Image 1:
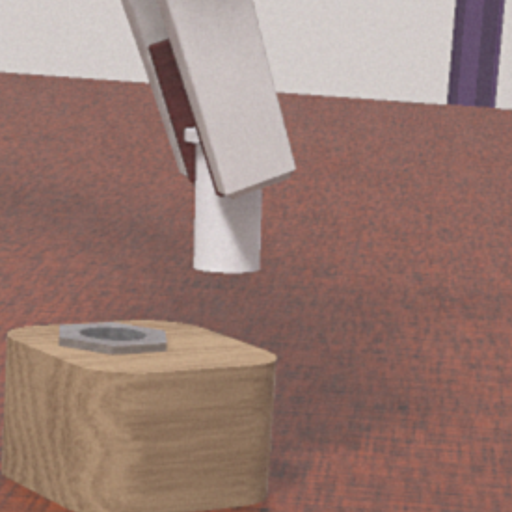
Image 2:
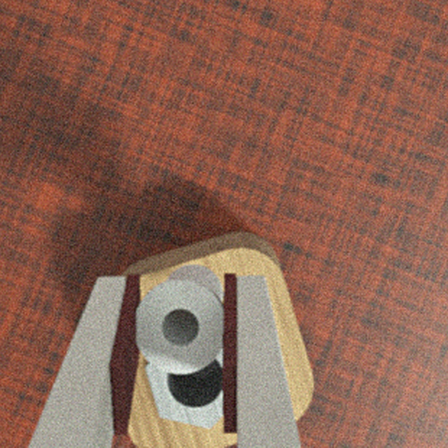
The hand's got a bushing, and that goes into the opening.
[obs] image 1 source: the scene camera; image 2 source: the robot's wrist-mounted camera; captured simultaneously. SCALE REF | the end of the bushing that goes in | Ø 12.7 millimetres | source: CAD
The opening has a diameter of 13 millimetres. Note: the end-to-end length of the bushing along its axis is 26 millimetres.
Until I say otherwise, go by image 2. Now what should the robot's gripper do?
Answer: Swing the bushing's tail end 3 degrees to the right, pivoting on its leading end. Shift the bushing 22.0 mm toward the bottom of the picture. Then slide it straight in.
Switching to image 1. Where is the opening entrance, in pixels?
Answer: (112, 333)
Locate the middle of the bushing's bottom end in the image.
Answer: (226, 268)
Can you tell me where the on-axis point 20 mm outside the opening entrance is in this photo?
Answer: (118, 230)
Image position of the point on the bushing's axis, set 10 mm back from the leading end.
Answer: (228, 216)
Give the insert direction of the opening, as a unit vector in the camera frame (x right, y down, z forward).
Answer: [-0.07, 0.97, 0.23]
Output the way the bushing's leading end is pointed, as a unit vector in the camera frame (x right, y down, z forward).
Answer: [-0.03, 0.98, 0.20]
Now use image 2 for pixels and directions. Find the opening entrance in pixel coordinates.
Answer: (195, 379)
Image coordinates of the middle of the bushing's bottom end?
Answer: (193, 293)
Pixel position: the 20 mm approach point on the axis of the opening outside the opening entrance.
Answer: (191, 408)
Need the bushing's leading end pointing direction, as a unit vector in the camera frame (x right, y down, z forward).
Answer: [0.01, -0.01, 1.00]
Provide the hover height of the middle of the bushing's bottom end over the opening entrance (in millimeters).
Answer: 13.1 mm
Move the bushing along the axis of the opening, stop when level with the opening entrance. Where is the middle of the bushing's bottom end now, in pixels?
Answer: (195, 282)
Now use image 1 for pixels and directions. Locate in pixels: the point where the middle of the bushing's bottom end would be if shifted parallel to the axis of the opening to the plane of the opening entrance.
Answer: (222, 334)
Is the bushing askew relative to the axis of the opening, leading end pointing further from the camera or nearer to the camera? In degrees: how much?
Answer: Nearer, 2 degrees
